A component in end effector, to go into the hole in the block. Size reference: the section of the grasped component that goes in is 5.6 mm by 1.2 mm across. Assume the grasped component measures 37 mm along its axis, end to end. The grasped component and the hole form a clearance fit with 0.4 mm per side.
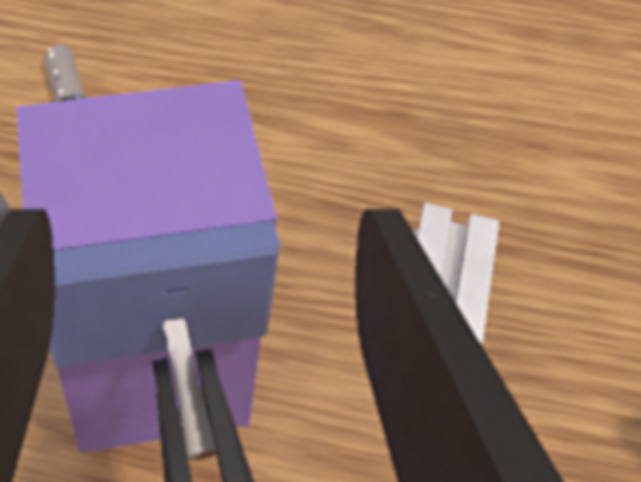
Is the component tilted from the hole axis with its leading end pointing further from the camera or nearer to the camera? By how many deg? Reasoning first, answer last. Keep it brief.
If it were straight, the component would be seen about 62° from end-on
It's seen about 66° from end-on
Its tail end leans 66 - 62 = 4° further from the camera, so its leading end points nearer to the camera
Answer: nearer, 4°
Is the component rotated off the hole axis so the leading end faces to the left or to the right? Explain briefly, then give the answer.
Leading end at (174, 321)
30 mm back along its center line: (196, 427)
If it were straight, that would be at (191, 426)
The difference has a component of 4.5 px to the right
At about 3.97 px/mm, that's 4.5 / 3.97 = 1.1 mm
Its tail end leans asin(1.1 / 30) = 2° that way, so its leading end points to the left
Answer: left
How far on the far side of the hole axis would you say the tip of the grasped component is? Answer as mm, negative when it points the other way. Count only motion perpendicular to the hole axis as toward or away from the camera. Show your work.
Leading end at (174, 321), hole at (175, 291)
Gap along the axis ≈ 2.5 mm
Pushed straight in, it lands at (172, 313)
Its miss has a component of 20.7 px further from the camera
Scale that way ≈ 1.83 px/mm
Offset = 20.7 / 1.83 = 11.3 mm
Answer: 11.3
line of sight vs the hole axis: 60°
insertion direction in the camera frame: [-0.17, -0.79, 0.59]
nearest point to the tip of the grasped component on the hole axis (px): (177, 299)
